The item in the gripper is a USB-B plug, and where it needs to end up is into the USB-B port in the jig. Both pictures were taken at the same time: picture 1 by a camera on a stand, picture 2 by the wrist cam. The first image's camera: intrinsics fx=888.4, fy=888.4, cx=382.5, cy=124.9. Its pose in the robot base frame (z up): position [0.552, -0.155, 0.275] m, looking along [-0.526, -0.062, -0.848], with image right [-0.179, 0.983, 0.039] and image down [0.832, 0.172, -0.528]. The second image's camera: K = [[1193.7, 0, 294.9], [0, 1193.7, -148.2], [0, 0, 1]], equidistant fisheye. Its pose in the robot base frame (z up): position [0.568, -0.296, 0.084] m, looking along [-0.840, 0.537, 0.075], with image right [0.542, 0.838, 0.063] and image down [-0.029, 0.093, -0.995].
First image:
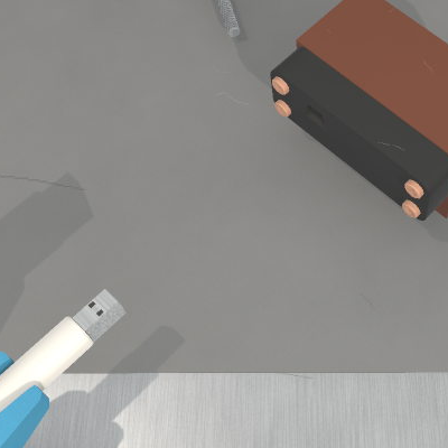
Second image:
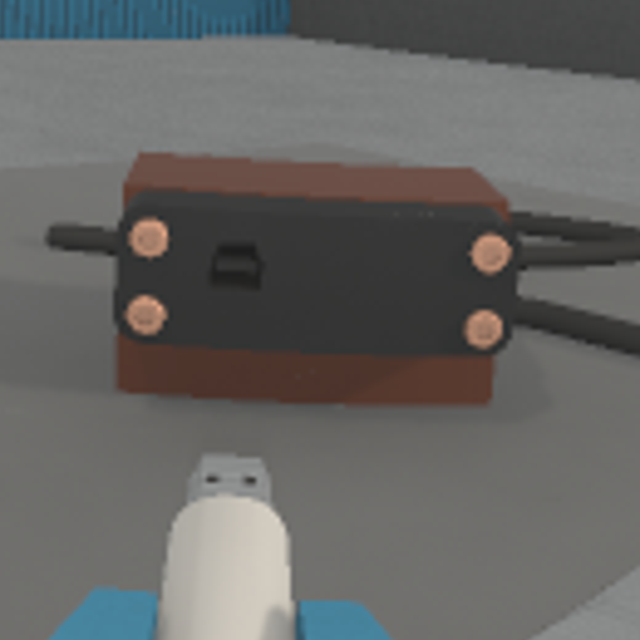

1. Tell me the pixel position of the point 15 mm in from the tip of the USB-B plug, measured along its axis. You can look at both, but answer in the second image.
(227, 558)

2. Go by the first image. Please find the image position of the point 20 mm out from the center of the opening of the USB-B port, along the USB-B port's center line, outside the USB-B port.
(272, 155)

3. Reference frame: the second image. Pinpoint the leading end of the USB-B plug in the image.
(230, 487)

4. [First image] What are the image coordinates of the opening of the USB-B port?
(315, 116)

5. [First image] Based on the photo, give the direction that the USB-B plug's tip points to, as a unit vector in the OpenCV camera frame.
[0.66, -0.62, 0.42]

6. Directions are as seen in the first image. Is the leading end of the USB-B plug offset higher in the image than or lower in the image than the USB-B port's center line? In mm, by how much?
0.0 mm

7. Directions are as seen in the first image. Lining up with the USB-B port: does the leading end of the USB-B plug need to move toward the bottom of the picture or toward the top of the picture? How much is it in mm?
0.0 mm

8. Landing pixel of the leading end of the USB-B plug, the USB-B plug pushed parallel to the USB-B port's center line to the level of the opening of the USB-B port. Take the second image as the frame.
(236, 266)

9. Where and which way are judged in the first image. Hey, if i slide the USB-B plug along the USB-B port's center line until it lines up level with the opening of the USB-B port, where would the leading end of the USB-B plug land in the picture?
(315, 116)

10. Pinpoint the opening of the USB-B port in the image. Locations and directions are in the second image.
(236, 266)

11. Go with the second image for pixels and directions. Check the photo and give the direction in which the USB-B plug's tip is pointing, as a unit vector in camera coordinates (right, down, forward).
[-0.04, 0.08, 1.00]

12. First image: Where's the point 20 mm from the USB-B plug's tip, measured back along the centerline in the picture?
(58, 350)

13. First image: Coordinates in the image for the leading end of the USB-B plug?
(114, 299)

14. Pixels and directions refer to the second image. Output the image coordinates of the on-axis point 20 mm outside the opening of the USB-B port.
(235, 301)
